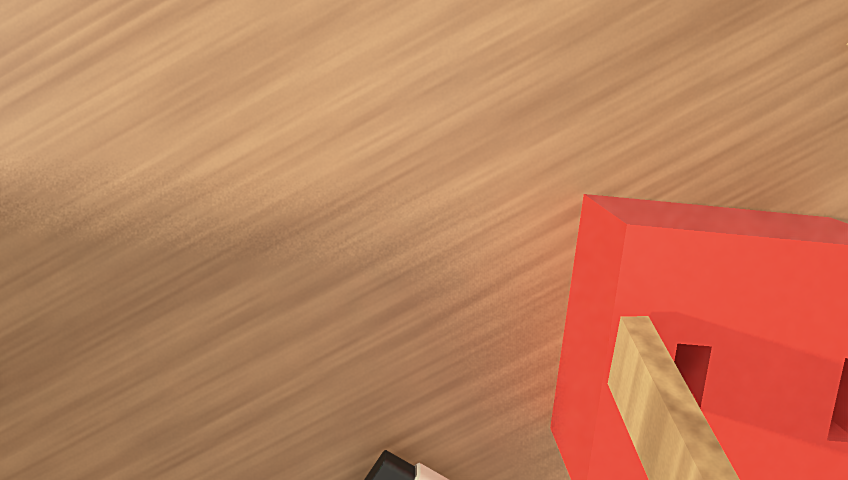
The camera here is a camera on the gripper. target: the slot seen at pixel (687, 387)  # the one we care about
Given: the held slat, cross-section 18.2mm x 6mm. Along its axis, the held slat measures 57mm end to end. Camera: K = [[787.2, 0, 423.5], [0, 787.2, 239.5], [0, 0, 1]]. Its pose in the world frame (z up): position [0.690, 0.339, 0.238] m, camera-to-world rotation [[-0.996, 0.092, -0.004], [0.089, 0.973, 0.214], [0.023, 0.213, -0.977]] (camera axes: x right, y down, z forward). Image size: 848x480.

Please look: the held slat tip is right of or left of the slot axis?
Left
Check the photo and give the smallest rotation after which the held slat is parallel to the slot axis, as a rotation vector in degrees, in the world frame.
[18, 2, 0]
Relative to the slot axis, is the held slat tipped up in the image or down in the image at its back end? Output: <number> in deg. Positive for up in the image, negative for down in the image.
-18
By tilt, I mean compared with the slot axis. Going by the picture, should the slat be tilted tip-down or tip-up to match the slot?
tip-down
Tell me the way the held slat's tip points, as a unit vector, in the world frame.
[0.03, -0.31, -0.95]
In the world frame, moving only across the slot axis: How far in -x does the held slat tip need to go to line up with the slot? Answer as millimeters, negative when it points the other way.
14
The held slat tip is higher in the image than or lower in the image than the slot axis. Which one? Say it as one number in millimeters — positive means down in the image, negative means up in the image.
-10
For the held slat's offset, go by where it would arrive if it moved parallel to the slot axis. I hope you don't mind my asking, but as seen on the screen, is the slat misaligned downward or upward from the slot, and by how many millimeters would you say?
Upward, 10 mm
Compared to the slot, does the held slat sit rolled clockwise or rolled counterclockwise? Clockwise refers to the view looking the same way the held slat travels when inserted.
Counterclockwise
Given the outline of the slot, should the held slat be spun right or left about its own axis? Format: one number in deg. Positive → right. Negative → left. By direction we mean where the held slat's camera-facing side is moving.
4
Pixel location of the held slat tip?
(627, 350)
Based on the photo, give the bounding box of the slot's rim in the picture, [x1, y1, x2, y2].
[662, 343, 711, 429]
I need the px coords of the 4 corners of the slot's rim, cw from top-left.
(677, 343), (711, 346), (696, 429), (662, 427)
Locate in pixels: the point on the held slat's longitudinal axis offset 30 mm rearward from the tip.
(676, 450)
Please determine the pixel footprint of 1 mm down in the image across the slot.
4.2
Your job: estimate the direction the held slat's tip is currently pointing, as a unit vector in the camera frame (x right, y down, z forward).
[-0.08, -0.50, 0.86]
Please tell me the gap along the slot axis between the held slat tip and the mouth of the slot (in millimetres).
3 mm
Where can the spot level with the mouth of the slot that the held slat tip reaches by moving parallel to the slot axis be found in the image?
(623, 345)
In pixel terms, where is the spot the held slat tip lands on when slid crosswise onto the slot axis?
(691, 392)
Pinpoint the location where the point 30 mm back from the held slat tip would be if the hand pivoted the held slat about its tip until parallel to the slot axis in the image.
(673, 408)
